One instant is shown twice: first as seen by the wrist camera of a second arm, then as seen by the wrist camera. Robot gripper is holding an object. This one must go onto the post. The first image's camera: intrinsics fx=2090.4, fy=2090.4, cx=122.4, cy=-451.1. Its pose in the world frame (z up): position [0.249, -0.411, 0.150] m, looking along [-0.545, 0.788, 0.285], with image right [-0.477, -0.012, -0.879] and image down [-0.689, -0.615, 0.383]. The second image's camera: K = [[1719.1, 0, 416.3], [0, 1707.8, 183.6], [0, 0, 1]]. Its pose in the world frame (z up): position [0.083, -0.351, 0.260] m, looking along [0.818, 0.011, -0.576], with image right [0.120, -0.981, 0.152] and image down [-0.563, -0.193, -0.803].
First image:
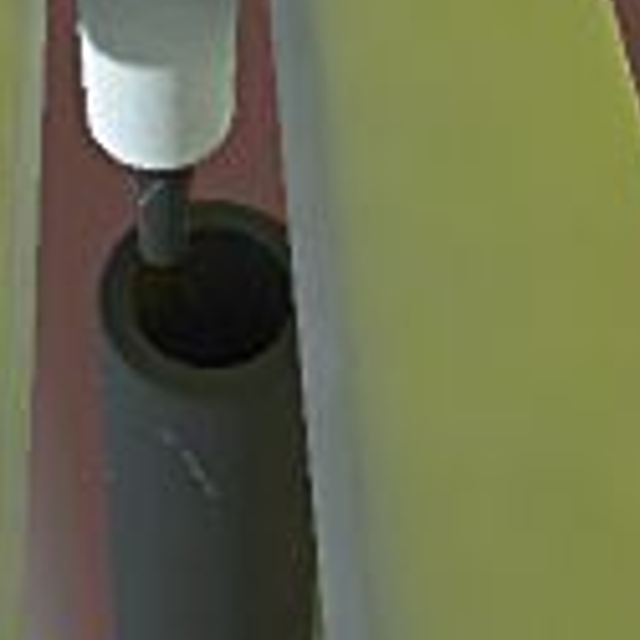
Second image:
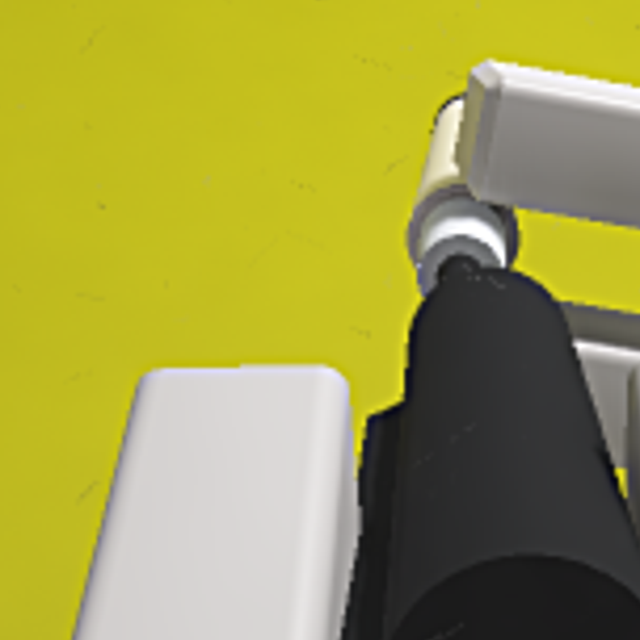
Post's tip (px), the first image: (163, 246)
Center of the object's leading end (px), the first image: (211, 295)
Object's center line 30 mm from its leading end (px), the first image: (213, 621)
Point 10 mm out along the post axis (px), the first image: (166, 363)
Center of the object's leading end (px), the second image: (489, 345)
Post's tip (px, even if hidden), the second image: (458, 306)
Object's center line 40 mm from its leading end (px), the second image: (513, 562)
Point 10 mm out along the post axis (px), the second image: (456, 340)
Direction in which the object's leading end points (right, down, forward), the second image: [0.01, -0.14, 0.99]
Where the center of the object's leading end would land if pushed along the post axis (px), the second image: (488, 344)
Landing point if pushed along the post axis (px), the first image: (211, 293)
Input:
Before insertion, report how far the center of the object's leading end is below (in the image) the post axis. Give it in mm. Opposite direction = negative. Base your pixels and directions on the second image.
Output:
+3
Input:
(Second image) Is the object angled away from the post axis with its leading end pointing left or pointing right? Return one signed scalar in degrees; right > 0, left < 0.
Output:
-1.3
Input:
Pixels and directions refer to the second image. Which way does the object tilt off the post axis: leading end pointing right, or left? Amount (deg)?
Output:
Left, 1.3 deg
